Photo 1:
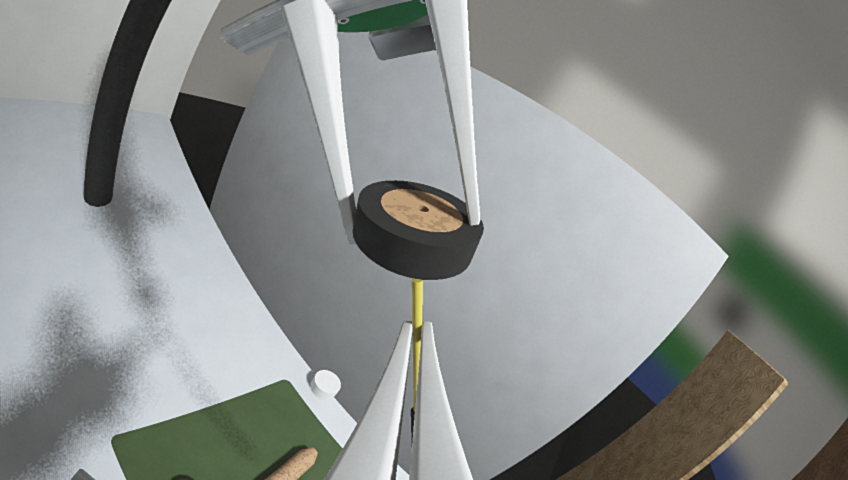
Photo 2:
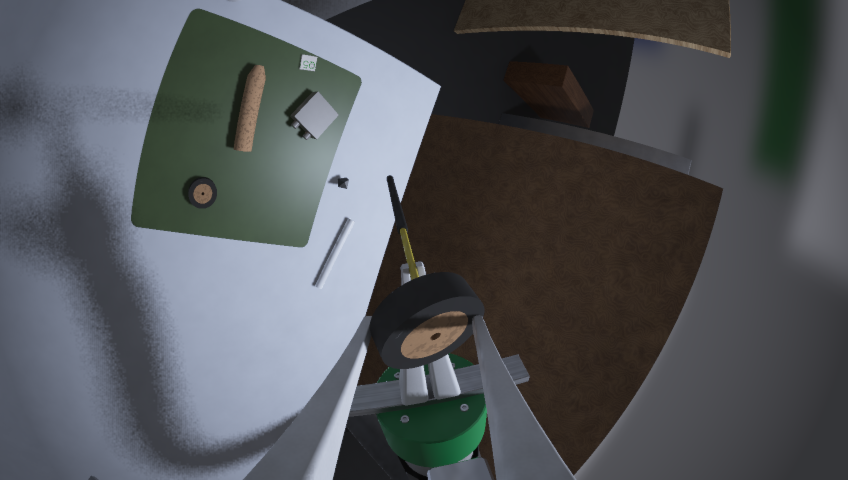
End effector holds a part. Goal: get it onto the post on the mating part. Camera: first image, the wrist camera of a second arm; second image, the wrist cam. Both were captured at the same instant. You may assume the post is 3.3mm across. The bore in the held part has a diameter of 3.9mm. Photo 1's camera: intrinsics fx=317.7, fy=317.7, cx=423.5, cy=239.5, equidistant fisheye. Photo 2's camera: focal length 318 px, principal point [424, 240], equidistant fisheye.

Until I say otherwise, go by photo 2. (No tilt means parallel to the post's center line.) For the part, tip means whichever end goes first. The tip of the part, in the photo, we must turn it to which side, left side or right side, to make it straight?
right
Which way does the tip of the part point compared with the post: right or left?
Left
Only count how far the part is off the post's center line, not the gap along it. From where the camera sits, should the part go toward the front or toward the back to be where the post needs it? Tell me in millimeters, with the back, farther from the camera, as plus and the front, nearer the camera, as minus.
+2 mm
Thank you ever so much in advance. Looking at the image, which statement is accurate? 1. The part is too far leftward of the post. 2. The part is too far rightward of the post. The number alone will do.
1
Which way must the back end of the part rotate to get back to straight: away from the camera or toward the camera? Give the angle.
Toward the camera, 18°
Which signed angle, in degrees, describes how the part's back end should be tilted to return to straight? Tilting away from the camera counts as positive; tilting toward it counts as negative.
-18°
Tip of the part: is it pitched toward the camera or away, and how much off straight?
Toward, 18°
